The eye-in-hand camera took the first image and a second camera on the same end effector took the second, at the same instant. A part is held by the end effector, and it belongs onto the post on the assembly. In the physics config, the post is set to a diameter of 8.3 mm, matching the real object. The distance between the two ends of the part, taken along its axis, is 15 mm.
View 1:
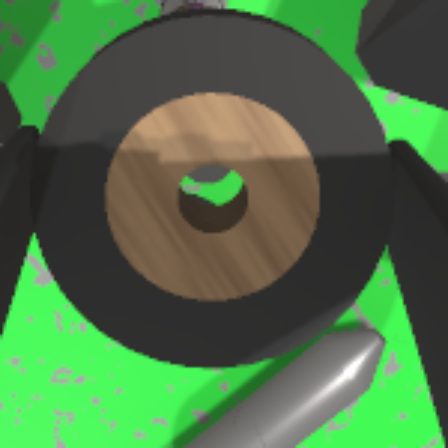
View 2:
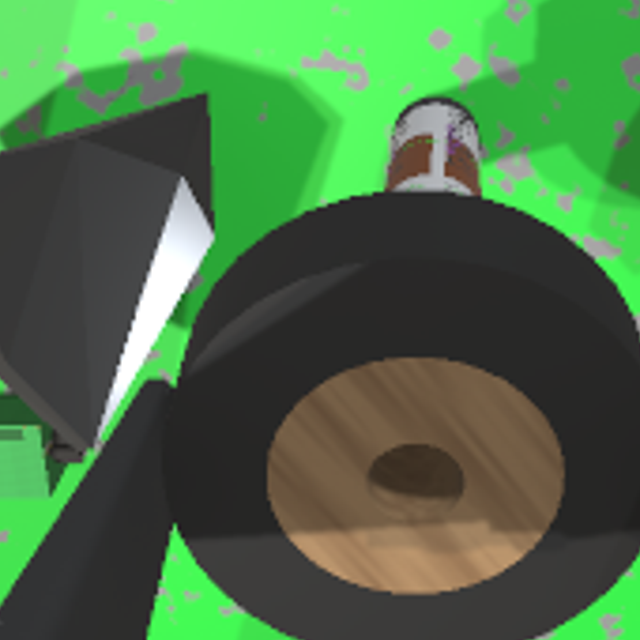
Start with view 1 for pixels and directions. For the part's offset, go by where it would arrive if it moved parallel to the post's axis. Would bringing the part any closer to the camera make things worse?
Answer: No

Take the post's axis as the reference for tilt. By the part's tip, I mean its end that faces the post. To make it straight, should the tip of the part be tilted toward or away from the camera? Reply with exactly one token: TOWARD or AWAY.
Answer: TOWARD

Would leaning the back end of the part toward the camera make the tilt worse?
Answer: Yes

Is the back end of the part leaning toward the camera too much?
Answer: Yes
